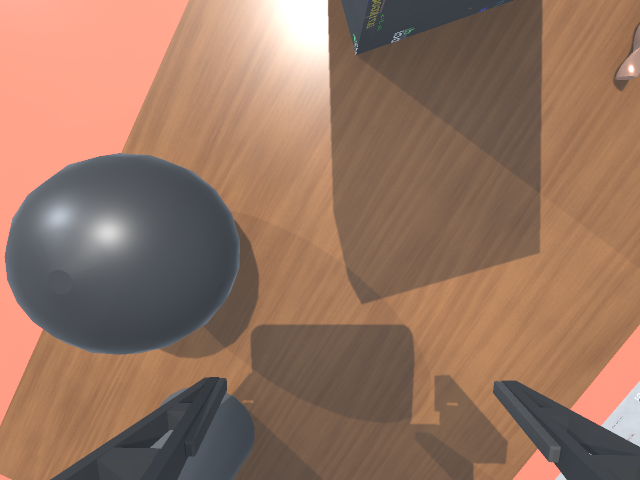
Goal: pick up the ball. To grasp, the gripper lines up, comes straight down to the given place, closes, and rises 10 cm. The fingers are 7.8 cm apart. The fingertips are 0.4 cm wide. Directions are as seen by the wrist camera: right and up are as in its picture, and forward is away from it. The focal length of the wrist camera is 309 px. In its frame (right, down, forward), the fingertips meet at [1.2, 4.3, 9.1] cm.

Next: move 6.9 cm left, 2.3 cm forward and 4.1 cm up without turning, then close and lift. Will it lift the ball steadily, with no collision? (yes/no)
yes

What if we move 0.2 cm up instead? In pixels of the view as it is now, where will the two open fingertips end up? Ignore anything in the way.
[226, 376] and [491, 379]

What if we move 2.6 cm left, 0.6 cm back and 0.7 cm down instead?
[127, 419] and [411, 423]
